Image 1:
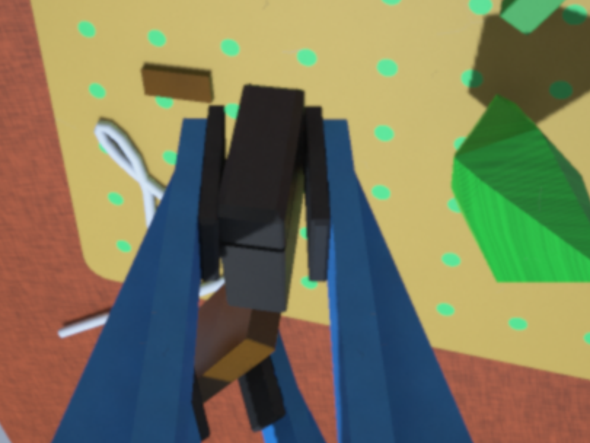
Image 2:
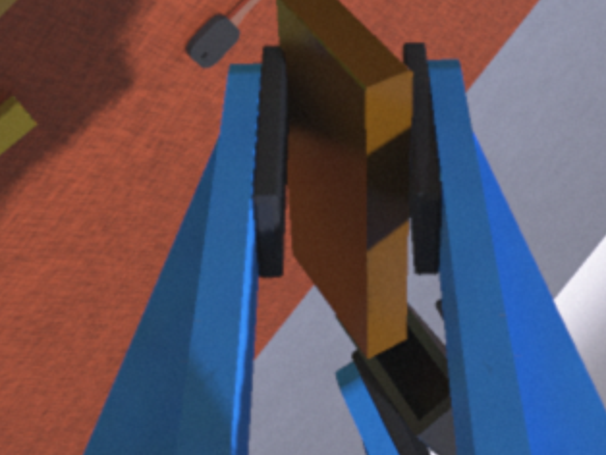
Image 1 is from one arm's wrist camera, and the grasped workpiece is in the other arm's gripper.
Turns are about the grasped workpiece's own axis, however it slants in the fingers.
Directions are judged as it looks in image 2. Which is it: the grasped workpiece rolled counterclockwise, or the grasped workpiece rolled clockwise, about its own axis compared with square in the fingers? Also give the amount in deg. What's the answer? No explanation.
Counterclockwise, 30 degrees
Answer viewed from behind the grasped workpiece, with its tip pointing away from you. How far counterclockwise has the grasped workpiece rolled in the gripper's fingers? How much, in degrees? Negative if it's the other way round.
30
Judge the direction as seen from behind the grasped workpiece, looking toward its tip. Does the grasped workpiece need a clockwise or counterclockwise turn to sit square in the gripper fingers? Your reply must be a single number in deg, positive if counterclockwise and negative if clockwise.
-30
